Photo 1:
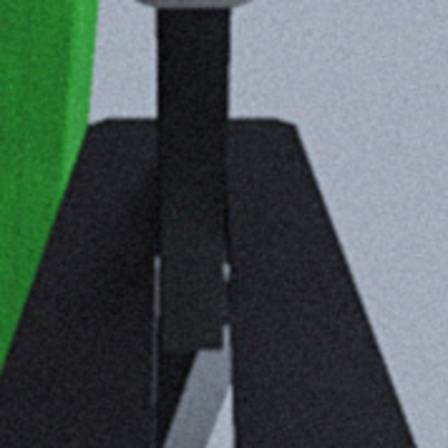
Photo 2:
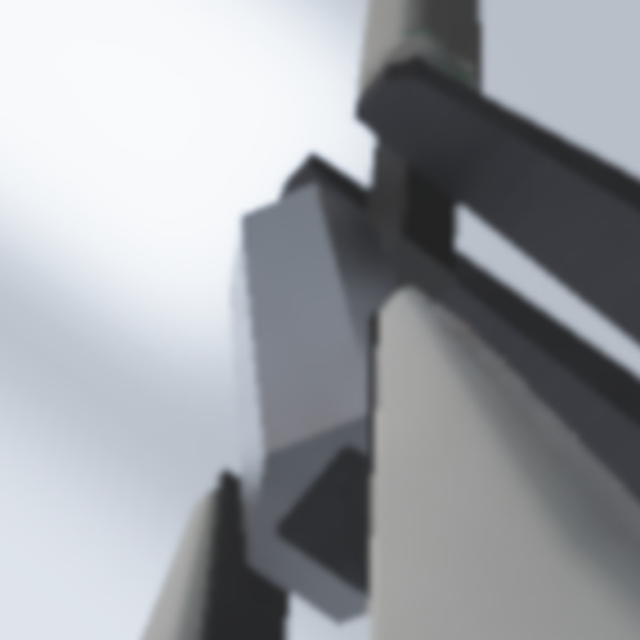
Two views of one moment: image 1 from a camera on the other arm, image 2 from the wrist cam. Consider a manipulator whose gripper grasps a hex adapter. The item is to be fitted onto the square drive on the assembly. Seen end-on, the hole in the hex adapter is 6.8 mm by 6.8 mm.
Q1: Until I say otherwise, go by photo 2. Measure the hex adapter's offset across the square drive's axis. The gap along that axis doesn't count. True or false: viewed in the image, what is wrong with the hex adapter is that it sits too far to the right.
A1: False
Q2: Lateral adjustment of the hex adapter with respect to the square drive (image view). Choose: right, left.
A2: Right
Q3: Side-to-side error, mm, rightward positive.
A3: -8.8 mm
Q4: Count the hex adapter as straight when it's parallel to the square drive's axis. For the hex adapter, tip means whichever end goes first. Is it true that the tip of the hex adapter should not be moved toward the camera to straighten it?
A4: No
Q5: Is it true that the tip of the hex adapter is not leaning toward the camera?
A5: Yes
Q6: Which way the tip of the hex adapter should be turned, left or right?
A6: It should be turned to the right.
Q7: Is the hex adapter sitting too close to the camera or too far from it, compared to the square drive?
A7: Too close
